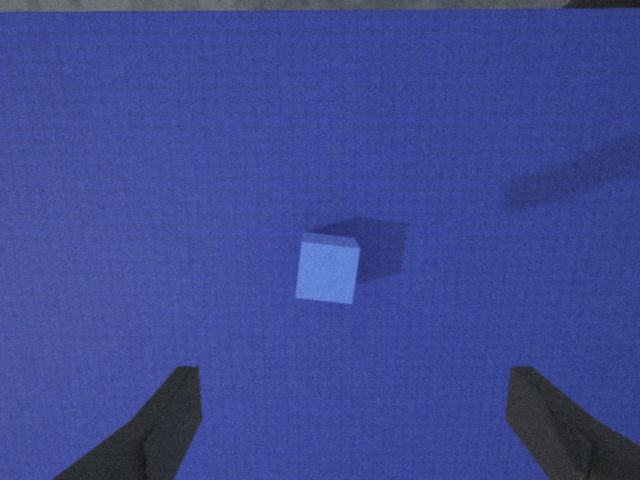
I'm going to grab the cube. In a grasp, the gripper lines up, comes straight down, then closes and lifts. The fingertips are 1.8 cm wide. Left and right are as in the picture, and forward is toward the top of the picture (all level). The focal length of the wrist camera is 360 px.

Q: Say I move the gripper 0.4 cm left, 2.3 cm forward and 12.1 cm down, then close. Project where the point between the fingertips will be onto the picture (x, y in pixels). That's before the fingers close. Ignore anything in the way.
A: [331, 243]

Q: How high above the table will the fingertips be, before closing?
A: 3.1 cm

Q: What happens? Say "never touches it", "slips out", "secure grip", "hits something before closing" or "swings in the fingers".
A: secure grip
